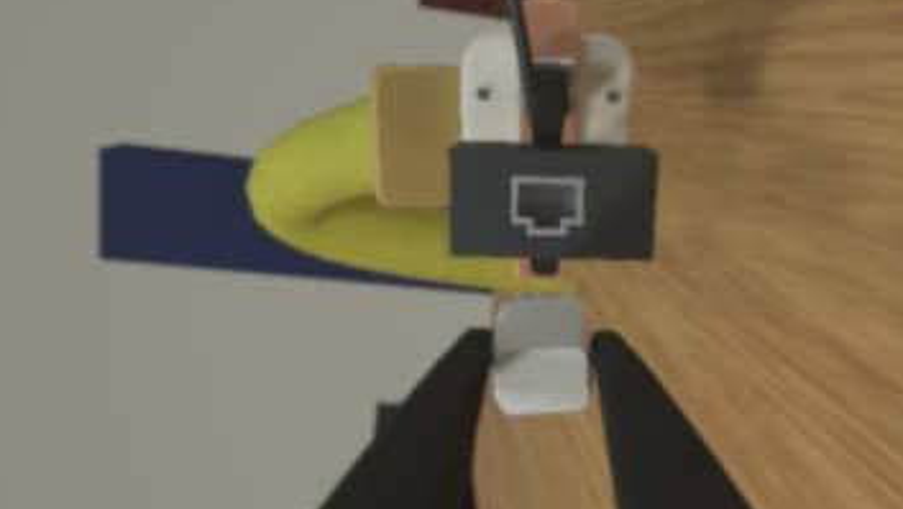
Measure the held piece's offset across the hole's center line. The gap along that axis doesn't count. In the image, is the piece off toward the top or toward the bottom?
Bottom

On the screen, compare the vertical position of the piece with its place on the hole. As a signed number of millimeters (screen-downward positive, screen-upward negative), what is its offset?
+21.5 mm

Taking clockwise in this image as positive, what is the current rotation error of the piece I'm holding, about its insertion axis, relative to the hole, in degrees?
-5°

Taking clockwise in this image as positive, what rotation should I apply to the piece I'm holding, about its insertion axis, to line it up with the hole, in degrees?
+5°
